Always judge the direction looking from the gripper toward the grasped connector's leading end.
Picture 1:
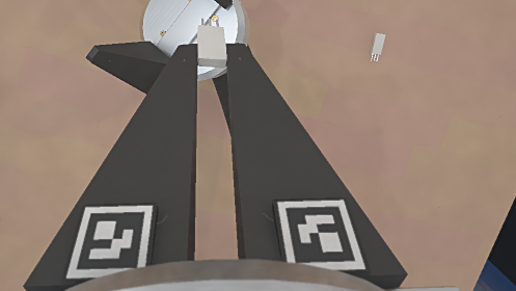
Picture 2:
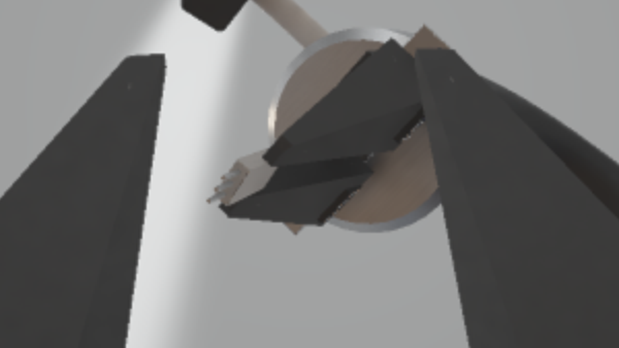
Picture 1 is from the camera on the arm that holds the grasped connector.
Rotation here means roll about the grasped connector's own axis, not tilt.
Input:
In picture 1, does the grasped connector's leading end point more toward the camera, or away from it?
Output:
Away
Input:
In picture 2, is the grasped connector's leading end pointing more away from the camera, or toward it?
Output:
Toward
